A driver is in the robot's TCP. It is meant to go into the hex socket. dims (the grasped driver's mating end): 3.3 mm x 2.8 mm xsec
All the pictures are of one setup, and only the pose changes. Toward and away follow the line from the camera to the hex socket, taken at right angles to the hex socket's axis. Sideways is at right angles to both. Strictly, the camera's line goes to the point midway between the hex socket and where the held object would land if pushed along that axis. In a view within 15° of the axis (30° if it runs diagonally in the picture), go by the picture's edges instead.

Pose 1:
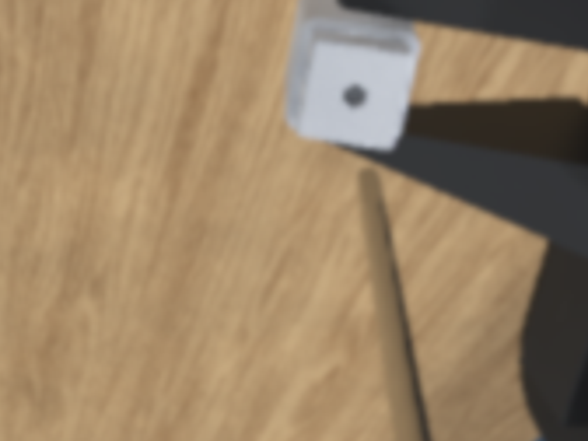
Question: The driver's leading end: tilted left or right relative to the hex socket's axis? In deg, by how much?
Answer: 0.0°

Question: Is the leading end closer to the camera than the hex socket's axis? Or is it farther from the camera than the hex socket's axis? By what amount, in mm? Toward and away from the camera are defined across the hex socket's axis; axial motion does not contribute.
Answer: Farther, 0.1 mm
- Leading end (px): [367, 176]
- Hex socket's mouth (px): [354, 96]
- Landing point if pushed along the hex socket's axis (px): [353, 97]

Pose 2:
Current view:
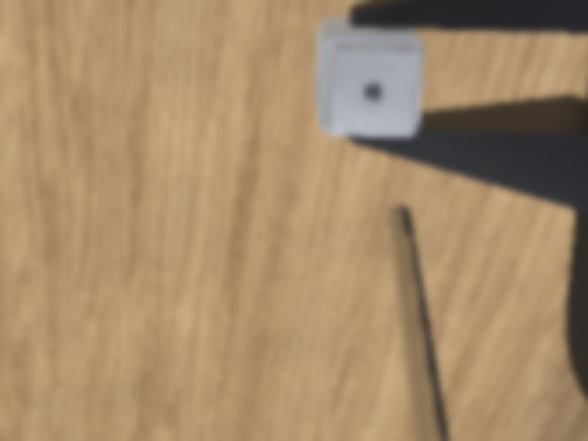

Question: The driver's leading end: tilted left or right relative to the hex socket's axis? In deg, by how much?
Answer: Right, 3.4°

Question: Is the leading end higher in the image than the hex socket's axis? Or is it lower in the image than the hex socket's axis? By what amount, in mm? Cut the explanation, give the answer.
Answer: Lower, 2.2 mm
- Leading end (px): [399, 213]
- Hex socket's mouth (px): [374, 93]
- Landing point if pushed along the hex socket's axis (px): [360, 105]

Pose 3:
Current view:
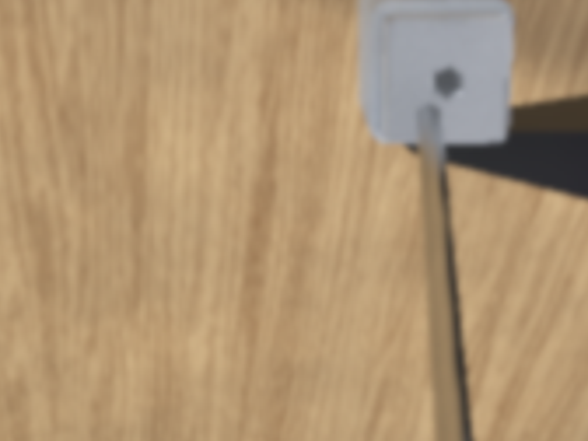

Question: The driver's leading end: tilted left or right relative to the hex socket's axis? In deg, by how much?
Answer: Right, 5.2°

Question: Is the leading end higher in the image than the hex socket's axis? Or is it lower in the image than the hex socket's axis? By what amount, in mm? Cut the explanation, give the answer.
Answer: Lower, 3.9 mm
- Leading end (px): [428, 114]
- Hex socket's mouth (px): [447, 82]
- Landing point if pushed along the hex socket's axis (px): [427, 113]

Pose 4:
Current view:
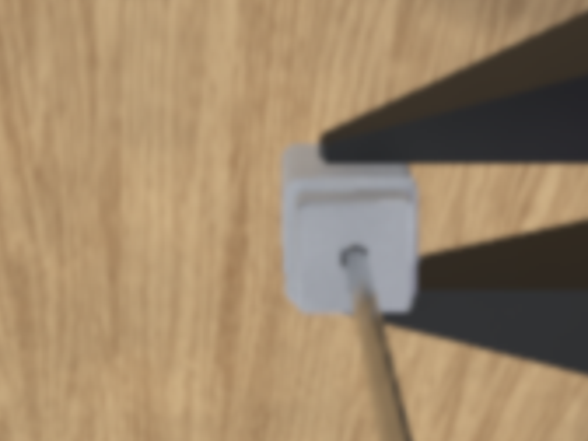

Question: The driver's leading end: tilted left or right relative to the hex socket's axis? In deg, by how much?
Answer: 0.0°

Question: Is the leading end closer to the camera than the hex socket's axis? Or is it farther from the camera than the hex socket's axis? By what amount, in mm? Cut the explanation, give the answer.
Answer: 0.0 mm
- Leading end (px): [355, 260]
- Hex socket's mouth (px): [354, 258]
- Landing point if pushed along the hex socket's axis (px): [354, 258]

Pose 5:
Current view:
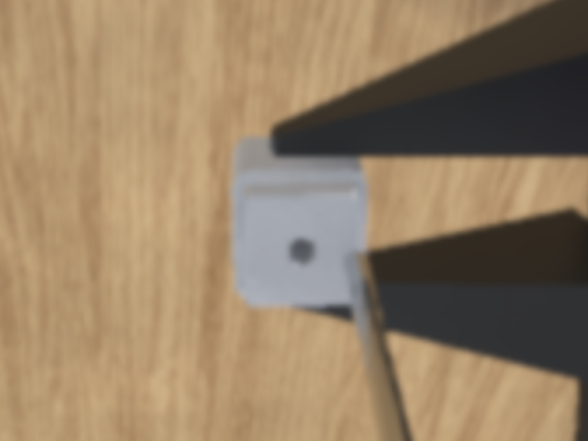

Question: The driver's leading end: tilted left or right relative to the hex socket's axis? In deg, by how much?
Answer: 0.0°

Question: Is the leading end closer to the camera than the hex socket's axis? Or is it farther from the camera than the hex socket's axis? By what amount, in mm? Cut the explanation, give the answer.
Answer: Farther, 2.4 mm
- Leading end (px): [355, 260]
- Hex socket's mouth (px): [301, 251]
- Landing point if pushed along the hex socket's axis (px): [355, 259]

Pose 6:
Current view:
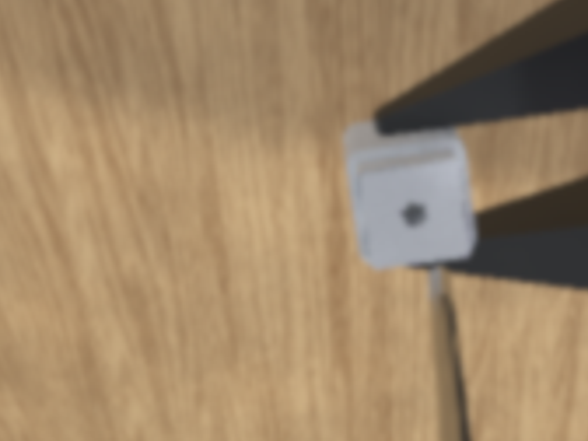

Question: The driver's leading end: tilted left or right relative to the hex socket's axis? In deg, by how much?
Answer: Right, 3.5°

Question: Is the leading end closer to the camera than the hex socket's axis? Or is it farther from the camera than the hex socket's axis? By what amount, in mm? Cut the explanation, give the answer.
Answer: Farther, 1.6 mm
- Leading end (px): [439, 277]
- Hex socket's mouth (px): [414, 215]
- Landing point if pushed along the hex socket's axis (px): [424, 223]

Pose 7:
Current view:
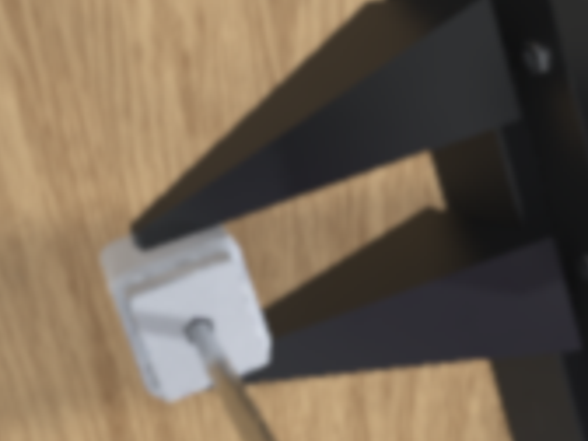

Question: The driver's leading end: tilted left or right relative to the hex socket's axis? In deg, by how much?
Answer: Left, 0.1°

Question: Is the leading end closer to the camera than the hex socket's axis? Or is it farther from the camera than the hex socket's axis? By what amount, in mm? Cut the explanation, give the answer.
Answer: Closer, 0.1 mm
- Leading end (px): [199, 332]
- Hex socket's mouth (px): [199, 331]
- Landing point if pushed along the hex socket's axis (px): [198, 331]

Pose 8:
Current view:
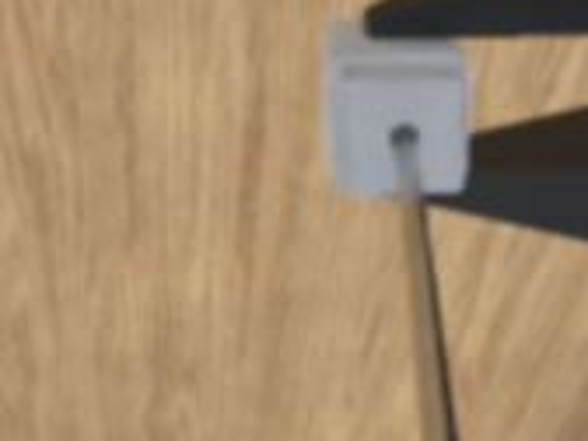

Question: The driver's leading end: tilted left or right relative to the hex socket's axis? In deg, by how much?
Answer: Right, 5.5°

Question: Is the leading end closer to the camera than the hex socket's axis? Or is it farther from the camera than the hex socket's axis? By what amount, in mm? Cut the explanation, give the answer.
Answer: Farther, 1.3 mm
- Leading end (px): [405, 148]
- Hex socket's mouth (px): [404, 138]
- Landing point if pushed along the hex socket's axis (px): [405, 148]
